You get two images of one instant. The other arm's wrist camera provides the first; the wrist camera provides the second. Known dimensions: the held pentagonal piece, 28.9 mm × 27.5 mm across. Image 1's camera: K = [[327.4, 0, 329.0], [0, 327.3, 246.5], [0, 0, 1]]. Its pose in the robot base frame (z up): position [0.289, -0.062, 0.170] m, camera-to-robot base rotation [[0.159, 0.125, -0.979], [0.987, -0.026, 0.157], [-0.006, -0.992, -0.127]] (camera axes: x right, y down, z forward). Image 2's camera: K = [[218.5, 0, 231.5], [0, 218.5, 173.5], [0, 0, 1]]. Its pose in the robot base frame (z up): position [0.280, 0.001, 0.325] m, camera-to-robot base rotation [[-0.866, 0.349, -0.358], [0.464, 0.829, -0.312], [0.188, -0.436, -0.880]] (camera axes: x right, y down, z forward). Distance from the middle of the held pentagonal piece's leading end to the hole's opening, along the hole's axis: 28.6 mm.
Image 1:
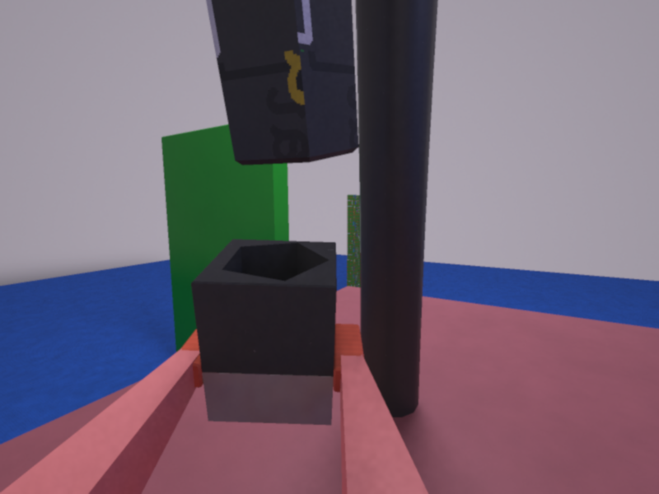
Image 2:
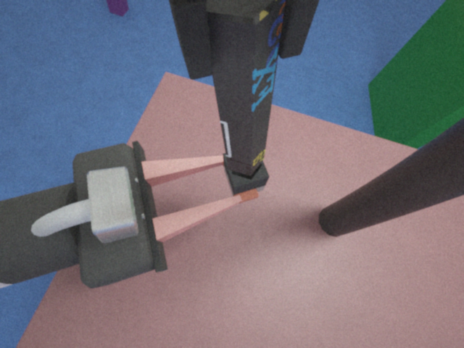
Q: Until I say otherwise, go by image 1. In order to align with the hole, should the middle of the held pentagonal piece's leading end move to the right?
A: no
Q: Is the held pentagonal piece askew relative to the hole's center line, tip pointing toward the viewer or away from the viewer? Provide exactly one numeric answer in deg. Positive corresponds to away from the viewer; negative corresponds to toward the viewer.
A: +0.9
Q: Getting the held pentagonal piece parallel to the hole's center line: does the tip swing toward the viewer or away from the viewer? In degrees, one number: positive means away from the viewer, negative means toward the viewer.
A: -0.9
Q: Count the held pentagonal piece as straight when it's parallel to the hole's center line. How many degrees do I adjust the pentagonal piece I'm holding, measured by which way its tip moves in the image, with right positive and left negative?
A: -6.4°
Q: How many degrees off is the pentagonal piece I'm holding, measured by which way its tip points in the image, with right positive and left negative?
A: 6.4°
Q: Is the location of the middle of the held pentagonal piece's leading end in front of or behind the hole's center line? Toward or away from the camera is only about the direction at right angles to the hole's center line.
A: in front
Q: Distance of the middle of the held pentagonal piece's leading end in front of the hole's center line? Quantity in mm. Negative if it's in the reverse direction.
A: +6.0
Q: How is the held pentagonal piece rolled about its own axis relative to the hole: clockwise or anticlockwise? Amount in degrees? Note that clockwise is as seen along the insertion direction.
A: clockwise, 0.9 degrees
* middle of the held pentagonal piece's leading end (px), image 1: (296, 157)
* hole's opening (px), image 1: (275, 258)
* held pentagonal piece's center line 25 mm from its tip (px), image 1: (282, 38)
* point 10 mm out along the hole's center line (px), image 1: (274, 224)
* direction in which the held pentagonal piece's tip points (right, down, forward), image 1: [0.08, 0.93, 0.36]
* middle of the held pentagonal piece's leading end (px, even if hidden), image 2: (244, 159)
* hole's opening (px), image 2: (245, 164)
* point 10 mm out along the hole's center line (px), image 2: (246, 160)
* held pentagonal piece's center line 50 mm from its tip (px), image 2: (243, 116)
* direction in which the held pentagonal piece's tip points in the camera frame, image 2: [0.06, 0.44, 0.90]
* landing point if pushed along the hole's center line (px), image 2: (242, 172)
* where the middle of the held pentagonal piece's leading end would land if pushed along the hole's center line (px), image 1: (297, 266)
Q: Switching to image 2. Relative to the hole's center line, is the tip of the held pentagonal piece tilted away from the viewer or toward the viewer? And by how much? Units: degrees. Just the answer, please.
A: toward, 4.8 degrees
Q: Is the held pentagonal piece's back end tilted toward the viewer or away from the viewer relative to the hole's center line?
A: away
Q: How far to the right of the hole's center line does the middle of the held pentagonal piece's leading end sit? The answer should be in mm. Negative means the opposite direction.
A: -1.6
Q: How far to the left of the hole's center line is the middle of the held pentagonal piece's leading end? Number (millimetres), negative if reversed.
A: +1.6
